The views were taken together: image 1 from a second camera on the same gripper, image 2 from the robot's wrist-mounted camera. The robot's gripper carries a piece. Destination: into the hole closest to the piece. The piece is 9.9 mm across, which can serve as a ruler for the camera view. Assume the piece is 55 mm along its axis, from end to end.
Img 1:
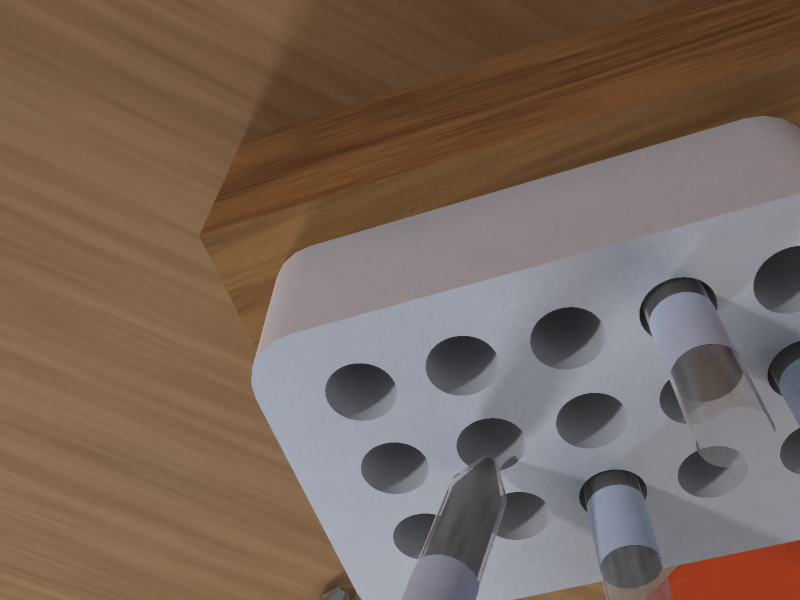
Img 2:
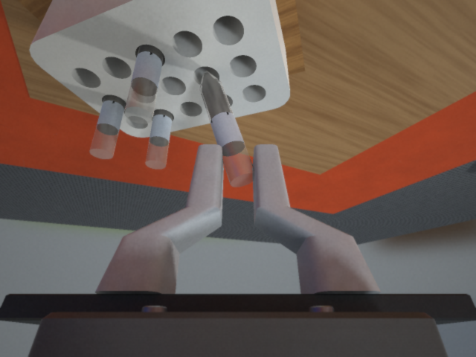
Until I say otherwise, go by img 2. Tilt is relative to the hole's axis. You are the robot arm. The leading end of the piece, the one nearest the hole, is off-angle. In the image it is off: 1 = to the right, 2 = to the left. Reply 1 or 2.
2
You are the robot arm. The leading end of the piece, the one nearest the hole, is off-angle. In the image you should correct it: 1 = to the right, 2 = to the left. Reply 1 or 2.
1
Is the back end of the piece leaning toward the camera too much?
Yes
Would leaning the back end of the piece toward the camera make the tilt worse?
Yes
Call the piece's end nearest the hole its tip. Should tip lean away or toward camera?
toward
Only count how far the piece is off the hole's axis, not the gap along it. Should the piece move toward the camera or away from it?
away
